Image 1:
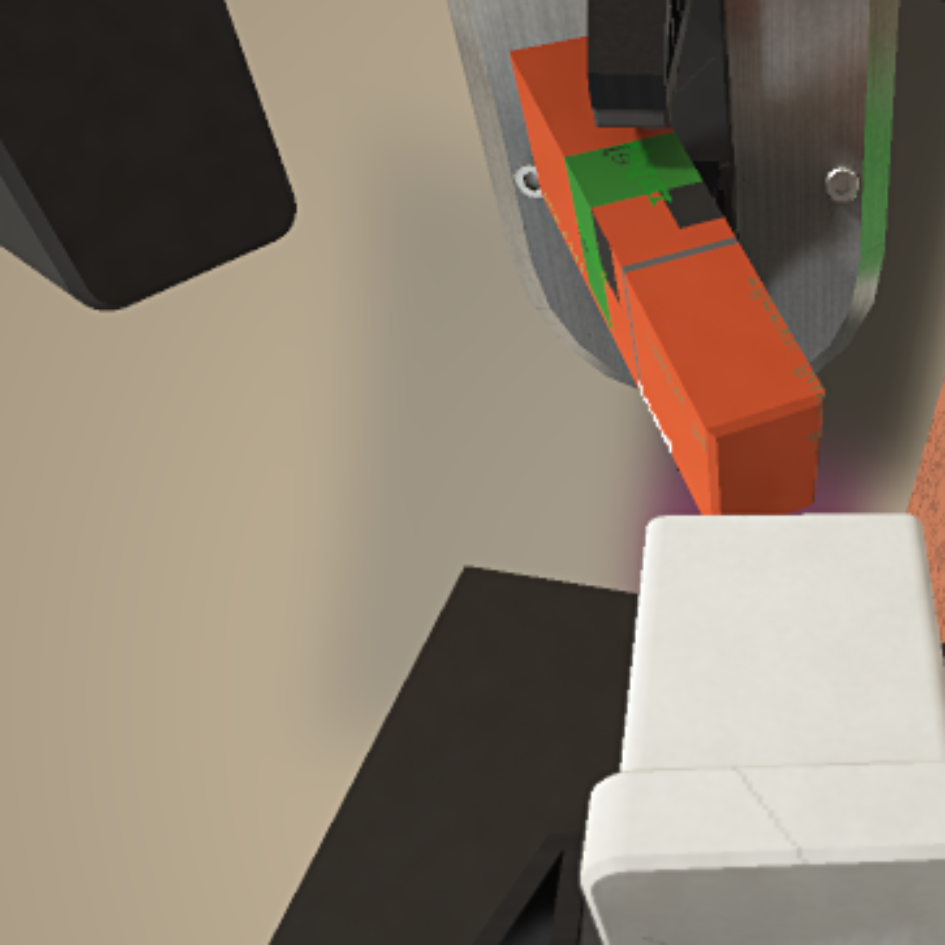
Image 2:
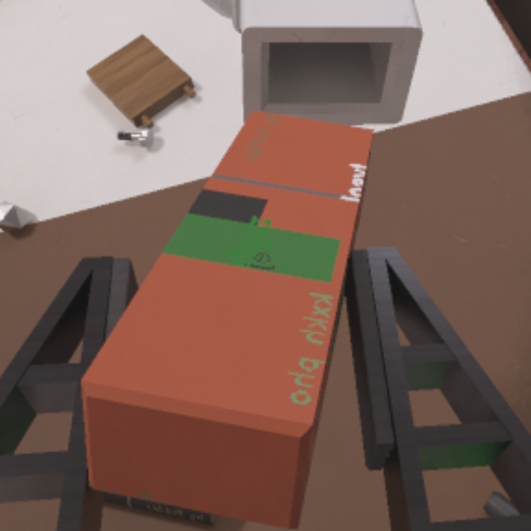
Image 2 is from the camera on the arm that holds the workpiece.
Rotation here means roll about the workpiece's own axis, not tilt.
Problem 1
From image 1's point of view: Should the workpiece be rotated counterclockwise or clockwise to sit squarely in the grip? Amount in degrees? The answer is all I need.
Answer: Clockwise, 4 degrees
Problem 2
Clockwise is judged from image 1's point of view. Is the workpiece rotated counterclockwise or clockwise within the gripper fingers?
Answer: Counterclockwise
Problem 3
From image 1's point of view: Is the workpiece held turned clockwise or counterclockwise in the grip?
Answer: Counterclockwise
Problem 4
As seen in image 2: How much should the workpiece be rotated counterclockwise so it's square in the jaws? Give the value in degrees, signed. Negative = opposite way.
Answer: +4
